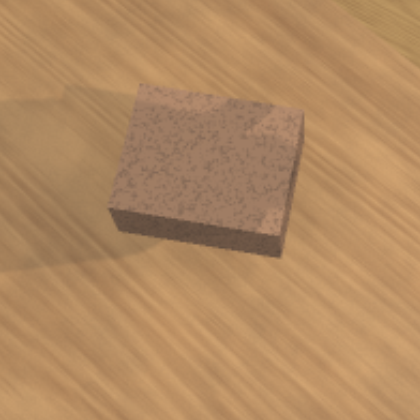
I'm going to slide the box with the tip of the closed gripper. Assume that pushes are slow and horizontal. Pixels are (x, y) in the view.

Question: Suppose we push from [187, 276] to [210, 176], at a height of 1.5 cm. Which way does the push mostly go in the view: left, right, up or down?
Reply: up

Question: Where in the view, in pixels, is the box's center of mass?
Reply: [210, 171]

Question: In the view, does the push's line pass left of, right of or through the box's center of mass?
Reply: Through it

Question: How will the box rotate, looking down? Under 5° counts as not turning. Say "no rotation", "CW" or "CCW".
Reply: no rotation
